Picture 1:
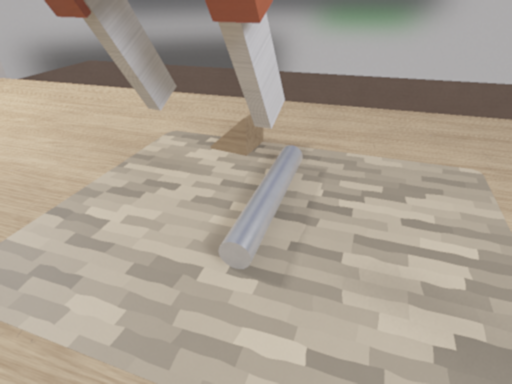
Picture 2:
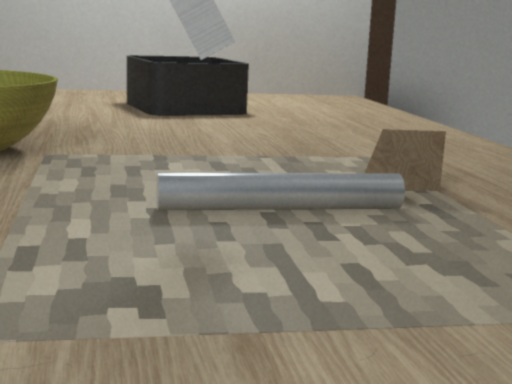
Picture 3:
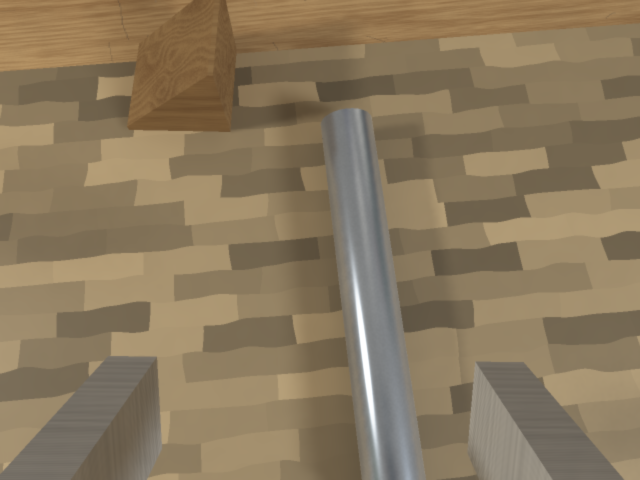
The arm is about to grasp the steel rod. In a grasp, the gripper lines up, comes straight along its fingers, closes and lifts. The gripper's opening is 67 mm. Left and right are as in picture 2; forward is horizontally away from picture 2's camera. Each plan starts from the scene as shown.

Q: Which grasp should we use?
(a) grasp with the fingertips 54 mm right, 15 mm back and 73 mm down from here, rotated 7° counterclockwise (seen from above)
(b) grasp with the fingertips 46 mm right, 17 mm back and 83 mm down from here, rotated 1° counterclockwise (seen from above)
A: (b)

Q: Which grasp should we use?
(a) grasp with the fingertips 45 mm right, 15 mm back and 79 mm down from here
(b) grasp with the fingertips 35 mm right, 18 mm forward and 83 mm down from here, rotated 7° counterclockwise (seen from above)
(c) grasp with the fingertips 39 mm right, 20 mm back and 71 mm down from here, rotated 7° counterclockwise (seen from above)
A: (a)

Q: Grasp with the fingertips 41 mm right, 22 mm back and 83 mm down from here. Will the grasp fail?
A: No.

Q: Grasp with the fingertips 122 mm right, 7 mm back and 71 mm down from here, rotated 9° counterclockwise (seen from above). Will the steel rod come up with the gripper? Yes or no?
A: No

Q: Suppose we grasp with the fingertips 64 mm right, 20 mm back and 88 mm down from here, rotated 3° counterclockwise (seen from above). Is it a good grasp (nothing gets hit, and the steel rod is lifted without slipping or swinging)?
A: Yes

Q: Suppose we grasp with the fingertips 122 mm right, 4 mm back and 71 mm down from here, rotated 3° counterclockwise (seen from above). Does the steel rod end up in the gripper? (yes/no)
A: no
